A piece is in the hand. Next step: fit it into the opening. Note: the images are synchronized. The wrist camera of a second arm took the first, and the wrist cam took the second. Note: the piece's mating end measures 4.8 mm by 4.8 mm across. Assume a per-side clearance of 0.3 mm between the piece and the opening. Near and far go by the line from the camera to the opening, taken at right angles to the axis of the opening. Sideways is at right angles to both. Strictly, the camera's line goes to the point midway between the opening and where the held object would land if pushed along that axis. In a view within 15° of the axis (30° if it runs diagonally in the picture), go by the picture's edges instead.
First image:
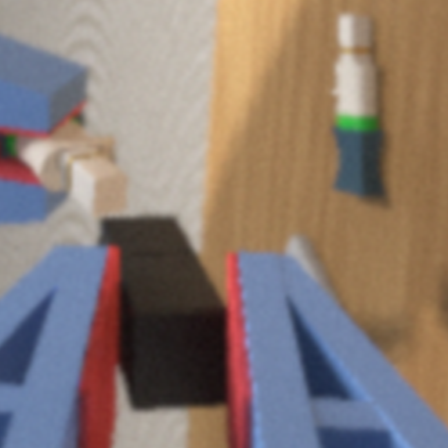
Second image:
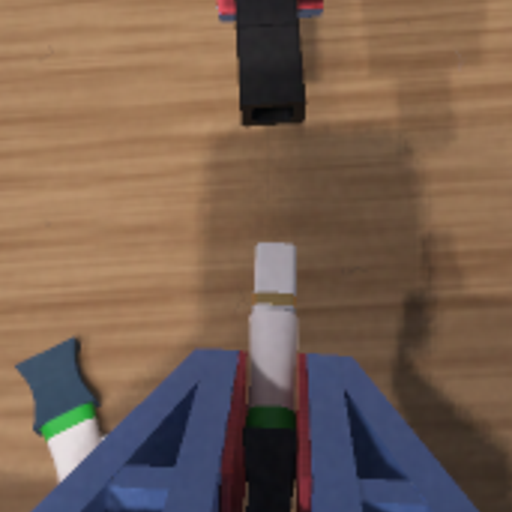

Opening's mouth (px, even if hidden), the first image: (138, 256)
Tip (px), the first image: (110, 195)
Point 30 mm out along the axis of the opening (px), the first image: (104, 173)
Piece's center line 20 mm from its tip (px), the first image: (49, 140)
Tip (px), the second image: (276, 252)
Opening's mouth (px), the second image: (273, 114)
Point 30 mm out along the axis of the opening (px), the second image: (290, 360)
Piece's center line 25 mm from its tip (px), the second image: (269, 476)
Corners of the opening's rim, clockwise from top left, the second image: (252, 108), (293, 106), (292, 120), (252, 122)
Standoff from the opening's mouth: 1.8 cm
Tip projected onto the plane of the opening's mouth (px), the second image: (266, 113)
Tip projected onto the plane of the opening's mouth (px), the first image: (131, 248)
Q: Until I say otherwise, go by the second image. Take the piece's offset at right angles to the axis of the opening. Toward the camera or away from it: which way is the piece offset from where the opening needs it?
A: Toward
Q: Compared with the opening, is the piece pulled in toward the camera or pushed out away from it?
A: Pulled in
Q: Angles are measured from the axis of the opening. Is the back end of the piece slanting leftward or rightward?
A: It slants leftward.
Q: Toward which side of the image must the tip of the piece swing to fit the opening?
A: Left
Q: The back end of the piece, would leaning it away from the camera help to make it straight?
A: Yes
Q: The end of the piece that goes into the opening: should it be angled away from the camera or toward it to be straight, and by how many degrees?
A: Toward the camera, 18°
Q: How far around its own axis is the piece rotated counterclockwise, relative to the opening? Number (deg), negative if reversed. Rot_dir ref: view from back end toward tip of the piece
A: 0
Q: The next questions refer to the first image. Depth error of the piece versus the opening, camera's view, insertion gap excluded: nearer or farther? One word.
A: nearer
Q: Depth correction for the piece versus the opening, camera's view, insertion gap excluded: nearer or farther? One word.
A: farther
